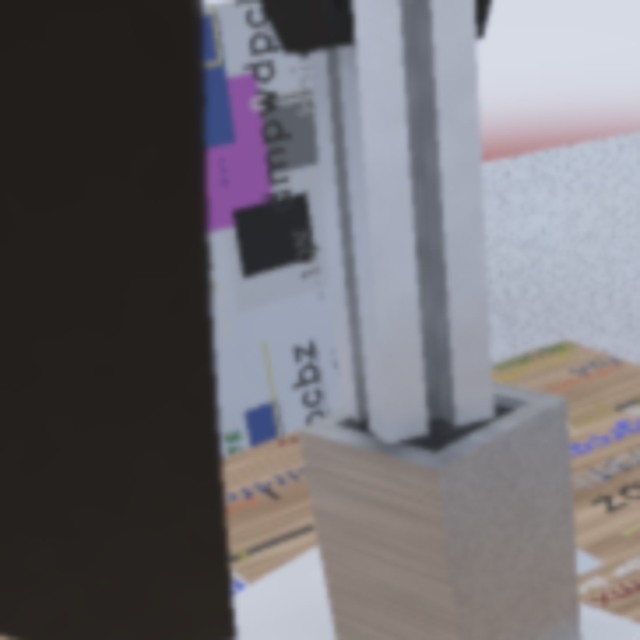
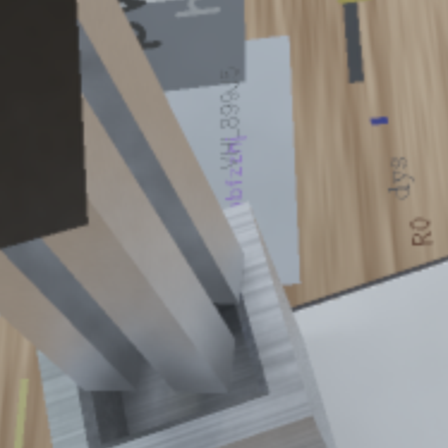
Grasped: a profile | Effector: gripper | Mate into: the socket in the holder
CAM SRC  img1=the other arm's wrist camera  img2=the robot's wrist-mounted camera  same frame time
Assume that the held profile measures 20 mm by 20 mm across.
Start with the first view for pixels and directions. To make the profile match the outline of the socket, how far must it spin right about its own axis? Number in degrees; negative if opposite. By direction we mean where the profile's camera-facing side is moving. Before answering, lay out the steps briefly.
Across its tip, its midline runs from (364,425) to (466,400)
Matched to the socket, that would run from (375,431) to (454,396)
So it's rolled about 21° left
Answer: 21
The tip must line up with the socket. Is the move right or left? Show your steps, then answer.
Tip at (416,412), socket at (432,412)
Gap along the axis ≈ 0.6 mm
Pushed straight in, it lands at (416,416)
Its miss has a component of 15.4 px left
Scale that way ≈ 5.71 px/mm
Offset = 15.4 / 5.71 = 2.7 mm
Answer: right
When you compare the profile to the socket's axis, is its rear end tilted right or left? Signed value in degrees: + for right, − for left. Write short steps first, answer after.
Tip at (416,412)
50 mm back along its center line: (396,127)
If it were straight, that would be at (382,130)
The difference has a component of 13.3 px right
At about 6.24 px/mm, that's 13.3 / 6.24 = 2.1 mm
Its rear end leans asin(2.1 / 50) = 2° that way, so its tip points left
Answer: 2
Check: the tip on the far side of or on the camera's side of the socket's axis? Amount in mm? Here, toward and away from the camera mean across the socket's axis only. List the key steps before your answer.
The first view: tip at (416,412), socket at (432,412)
The second view: tip at (165,320), socket at (161,341)
Let g be the gap along the axis, d the offset away from the first view's camera, and s the offset to the right in the first view
s ≈ -2.7 mm
In the first view it looks 0.3 mm out along the axis: 0.93 g + 0.38 d = 0.3
In the second view it looks 1.9 mm out along the axis: 0.45 g - 0.8 d - 0.41 s = 1.9
Solving: g = 0.6 mm, d = -0.7 mm
Answer: 0.7 mm to the camera's side
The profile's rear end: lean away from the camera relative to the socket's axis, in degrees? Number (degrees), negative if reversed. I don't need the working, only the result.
1
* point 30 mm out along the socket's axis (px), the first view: (413,248)
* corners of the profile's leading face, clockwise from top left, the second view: (107,253), (244,253), (229,393), (83,390)
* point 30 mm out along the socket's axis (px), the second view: (95,244)
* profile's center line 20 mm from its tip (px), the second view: (124,265)
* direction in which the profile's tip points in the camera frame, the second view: [0.11, 0.49, 0.87]
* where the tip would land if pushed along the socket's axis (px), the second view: (167,322)
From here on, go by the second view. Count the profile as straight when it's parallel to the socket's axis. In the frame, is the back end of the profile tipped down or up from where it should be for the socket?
down
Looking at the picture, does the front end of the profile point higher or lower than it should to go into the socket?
higher
